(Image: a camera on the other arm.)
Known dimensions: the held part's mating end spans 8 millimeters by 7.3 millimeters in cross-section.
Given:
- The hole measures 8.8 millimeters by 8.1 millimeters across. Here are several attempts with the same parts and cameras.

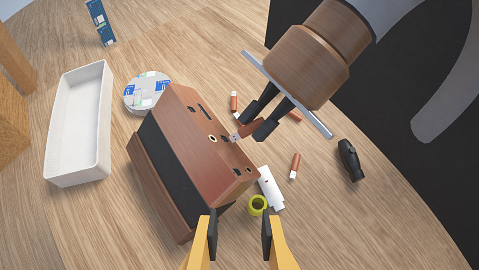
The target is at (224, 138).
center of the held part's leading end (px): (231, 139)

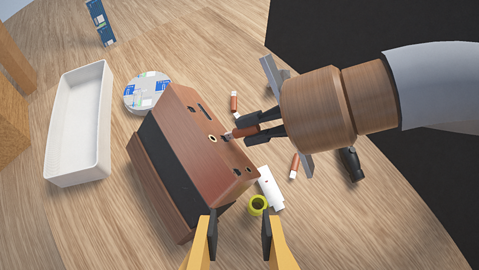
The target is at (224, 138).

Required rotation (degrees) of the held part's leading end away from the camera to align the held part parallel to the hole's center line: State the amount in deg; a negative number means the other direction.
-17
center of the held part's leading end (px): (226, 135)

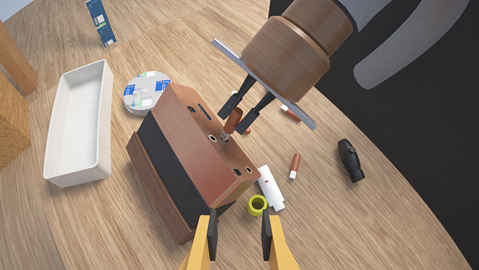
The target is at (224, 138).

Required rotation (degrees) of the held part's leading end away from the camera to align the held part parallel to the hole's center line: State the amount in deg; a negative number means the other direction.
-19
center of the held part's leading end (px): (224, 137)

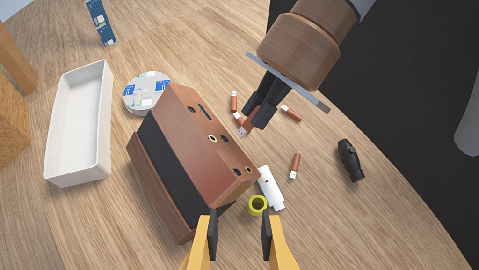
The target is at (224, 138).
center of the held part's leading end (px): (239, 136)

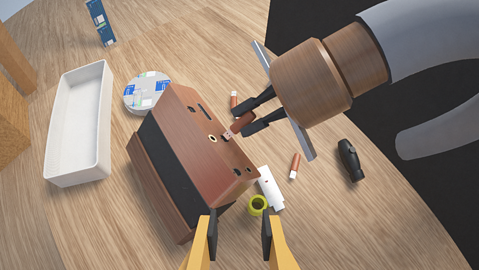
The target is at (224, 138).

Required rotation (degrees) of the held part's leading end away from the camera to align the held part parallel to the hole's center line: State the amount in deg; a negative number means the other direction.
-4
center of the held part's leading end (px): (225, 136)

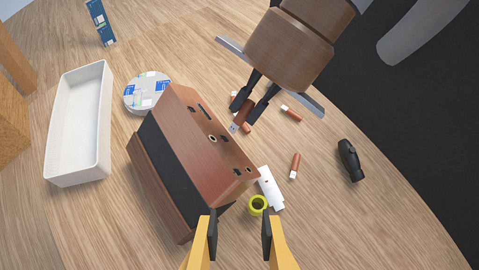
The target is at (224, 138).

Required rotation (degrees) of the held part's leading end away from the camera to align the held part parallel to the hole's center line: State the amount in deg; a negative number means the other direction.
2
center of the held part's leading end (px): (231, 131)

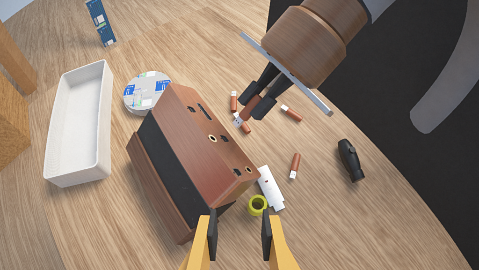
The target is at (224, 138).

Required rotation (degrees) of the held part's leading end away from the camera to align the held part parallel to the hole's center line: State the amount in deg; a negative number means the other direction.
0
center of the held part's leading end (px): (235, 125)
